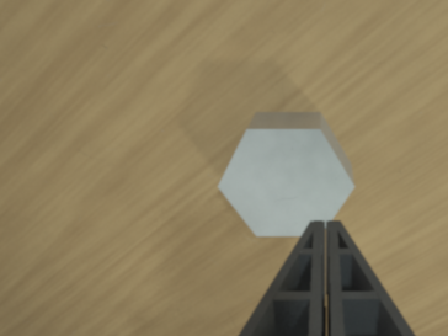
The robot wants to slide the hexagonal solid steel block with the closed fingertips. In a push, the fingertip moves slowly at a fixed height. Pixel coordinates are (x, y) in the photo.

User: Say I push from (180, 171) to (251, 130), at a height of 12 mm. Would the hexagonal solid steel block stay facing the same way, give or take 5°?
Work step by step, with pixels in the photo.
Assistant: In the photo, it goes mostly right.
The center of mass is at (288, 174).
The push's line passes above the center of mass.
Pushing right, above the center of mass, turns it clockwise.
Answer: No.
